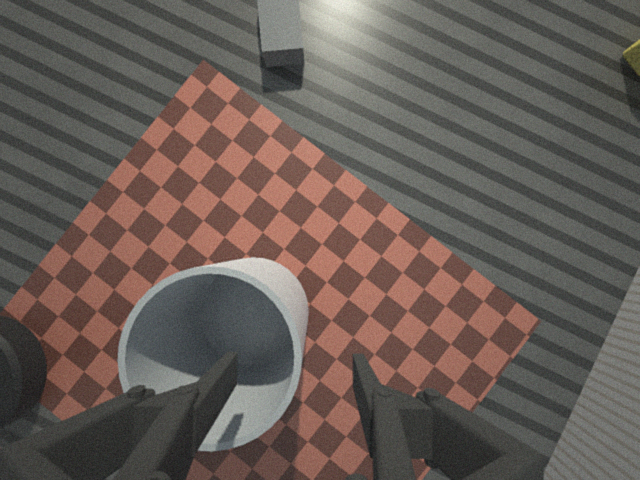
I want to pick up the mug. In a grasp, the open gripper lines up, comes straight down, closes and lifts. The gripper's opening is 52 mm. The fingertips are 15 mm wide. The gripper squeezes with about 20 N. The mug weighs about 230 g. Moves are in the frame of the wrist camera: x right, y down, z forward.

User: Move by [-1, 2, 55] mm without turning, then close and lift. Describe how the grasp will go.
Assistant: It's held firmly, and lifts cleanly.

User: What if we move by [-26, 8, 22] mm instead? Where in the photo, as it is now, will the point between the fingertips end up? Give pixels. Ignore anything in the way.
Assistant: [250, 362]
